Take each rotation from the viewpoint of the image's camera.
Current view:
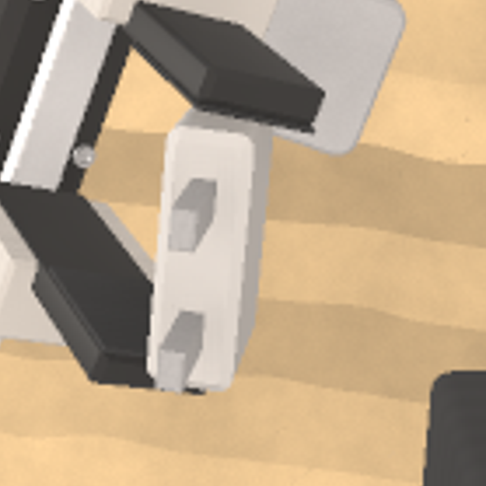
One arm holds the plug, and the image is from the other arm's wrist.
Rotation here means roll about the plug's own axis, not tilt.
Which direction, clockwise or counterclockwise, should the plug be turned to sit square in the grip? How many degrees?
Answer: Clockwise, 15 deg

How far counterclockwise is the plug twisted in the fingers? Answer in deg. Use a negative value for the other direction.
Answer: 15
